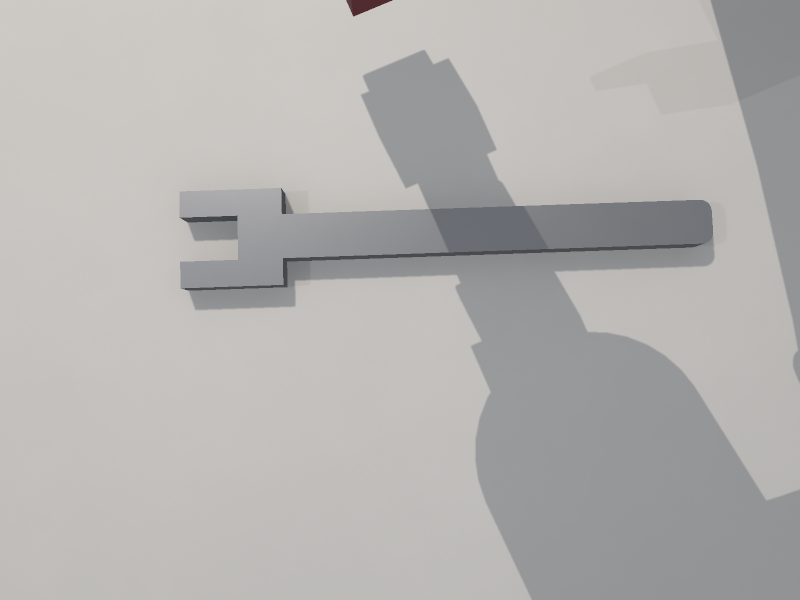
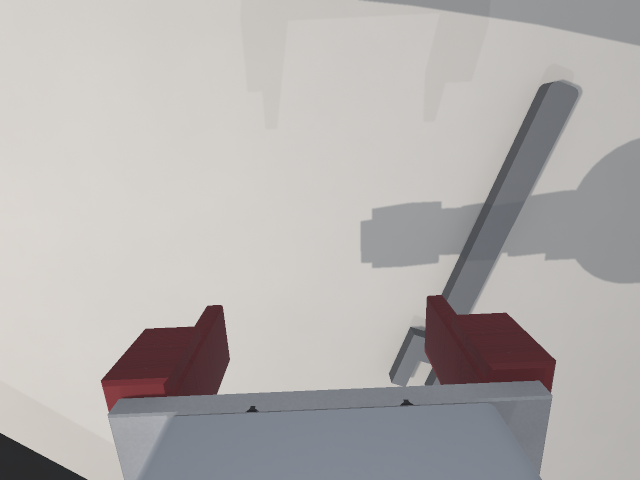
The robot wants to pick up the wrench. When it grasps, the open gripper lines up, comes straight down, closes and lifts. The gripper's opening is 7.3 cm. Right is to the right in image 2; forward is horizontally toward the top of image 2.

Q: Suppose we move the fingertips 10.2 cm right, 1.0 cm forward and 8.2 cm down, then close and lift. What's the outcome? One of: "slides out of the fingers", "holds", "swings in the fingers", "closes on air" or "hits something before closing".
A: holds
